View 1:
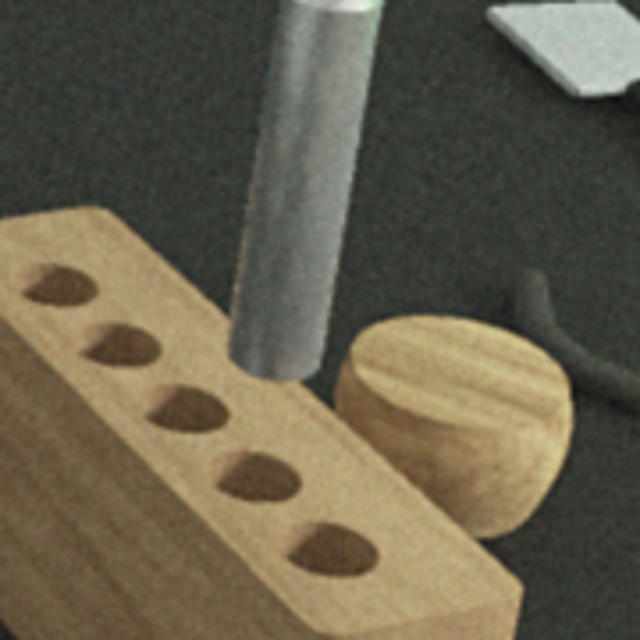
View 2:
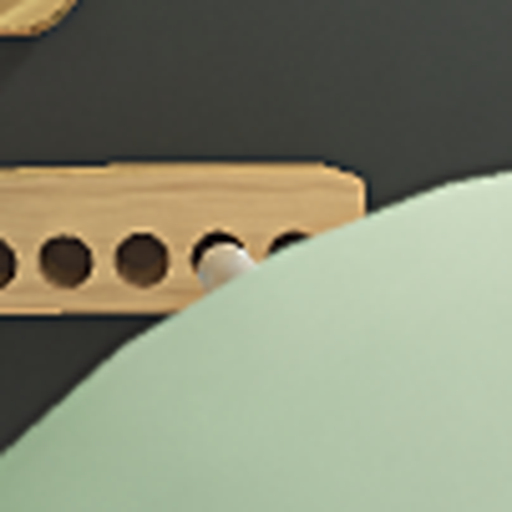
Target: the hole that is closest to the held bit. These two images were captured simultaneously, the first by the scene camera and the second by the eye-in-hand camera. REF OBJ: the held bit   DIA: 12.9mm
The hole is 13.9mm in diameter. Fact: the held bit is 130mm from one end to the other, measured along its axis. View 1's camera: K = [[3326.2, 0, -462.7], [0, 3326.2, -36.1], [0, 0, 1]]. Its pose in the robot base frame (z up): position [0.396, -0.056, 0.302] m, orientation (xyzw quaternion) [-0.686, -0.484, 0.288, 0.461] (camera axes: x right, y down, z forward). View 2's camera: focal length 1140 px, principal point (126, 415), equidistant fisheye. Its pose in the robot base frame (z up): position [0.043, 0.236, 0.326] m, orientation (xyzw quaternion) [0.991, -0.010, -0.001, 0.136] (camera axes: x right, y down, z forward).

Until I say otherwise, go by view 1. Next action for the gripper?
It's lined up and straight, so push it straight in.
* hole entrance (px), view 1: (252, 476)
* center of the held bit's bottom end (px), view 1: (271, 364)
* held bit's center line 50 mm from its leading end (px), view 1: (324, 41)
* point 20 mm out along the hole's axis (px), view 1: (272, 354)
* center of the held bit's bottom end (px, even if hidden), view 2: (225, 270)
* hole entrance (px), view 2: (218, 259)
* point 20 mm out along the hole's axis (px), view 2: (225, 271)
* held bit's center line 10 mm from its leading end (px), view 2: (229, 277)
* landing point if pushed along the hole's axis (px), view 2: (218, 259)
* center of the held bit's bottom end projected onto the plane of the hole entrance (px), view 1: (252, 477)
